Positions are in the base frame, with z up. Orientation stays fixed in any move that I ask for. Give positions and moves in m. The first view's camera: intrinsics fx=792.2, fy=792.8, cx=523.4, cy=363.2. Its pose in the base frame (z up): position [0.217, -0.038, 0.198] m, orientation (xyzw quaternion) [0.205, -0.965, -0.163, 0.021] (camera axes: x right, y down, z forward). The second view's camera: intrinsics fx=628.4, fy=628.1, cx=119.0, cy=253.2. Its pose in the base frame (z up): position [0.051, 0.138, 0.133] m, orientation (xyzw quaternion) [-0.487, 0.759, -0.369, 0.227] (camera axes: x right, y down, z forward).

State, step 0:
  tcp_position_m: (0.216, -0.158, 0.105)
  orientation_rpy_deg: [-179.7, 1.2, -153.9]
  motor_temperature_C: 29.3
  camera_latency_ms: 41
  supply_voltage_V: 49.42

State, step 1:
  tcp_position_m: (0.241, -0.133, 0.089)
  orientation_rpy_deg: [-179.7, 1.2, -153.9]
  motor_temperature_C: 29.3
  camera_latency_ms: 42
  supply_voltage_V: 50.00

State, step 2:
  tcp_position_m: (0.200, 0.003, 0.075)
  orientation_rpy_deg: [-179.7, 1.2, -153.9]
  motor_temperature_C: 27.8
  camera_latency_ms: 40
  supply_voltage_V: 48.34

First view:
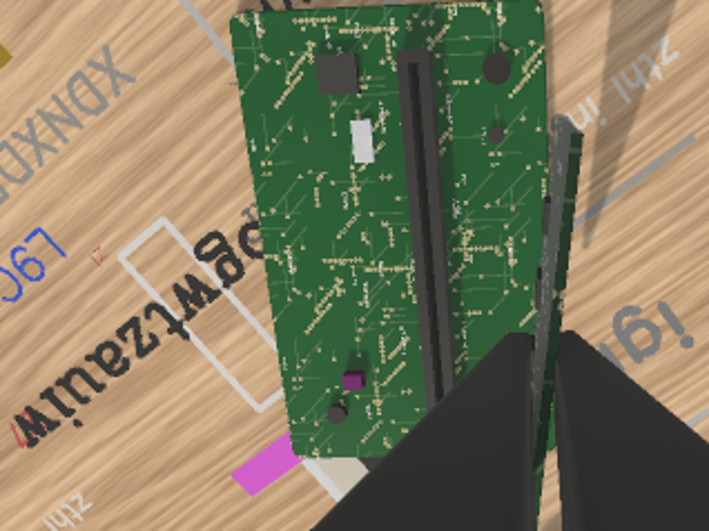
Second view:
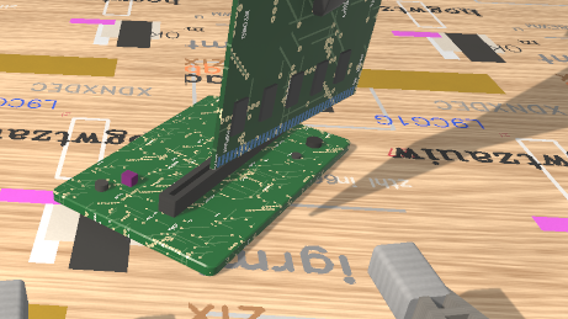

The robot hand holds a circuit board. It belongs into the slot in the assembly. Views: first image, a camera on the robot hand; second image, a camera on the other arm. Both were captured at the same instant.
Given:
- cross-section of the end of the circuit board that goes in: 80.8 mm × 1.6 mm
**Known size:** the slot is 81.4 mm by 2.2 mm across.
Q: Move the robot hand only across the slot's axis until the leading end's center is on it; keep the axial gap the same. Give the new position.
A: (0.229, 0.004, 0.075)
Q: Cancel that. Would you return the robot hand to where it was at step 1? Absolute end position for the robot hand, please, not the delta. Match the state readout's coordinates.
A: (0.241, -0.133, 0.089)
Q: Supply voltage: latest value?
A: 48.34 V
